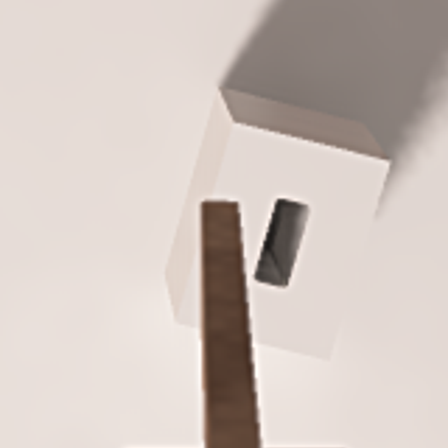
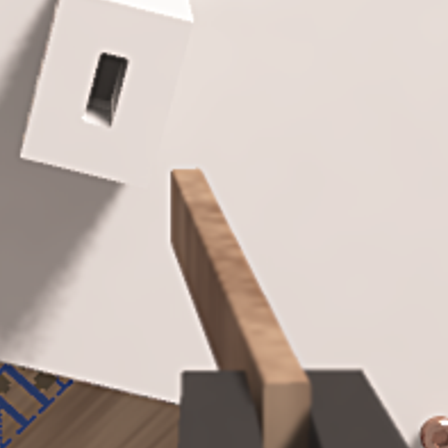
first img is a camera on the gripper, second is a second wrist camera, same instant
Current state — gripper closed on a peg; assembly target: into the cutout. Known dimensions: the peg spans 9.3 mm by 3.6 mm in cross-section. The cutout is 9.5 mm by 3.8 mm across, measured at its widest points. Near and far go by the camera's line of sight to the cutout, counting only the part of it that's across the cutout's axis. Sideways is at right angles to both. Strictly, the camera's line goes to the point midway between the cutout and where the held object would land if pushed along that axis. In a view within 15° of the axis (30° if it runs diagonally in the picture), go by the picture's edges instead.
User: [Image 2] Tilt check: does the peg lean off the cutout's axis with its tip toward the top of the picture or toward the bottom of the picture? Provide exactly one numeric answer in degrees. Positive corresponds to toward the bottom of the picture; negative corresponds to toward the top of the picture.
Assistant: 2
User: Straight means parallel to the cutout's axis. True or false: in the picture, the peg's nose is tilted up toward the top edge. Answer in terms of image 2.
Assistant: False
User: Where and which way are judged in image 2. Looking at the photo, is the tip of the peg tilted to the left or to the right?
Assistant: To the left.
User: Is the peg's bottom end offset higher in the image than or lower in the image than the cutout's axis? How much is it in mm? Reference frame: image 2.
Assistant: lower, 7 mm
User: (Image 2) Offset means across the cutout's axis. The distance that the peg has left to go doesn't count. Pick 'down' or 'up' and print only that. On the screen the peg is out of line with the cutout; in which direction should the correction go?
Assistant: up
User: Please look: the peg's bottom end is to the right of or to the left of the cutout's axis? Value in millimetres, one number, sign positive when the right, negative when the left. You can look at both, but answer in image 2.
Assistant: 9
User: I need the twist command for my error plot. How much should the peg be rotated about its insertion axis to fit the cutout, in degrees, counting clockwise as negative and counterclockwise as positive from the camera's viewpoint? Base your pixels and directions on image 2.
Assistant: -15°
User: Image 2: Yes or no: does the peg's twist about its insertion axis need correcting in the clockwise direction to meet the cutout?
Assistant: Yes
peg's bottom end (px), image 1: [219, 248]
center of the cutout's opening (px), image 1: [282, 243]
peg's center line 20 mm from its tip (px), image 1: [223, 323]
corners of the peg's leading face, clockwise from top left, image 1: [200, 200], [239, 200], [238, 295], [199, 295]
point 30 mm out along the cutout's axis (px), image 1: [321, 333]
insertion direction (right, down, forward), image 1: [0.00, -0.24, 0.97]
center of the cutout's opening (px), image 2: [105, 90]
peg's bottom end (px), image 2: [186, 208]
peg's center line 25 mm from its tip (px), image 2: [215, 275]
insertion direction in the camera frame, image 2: [0.01, -0.26, 0.97]
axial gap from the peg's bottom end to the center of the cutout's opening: 27 mm
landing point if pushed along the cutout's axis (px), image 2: [177, 145]
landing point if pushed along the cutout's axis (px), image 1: [195, 176]
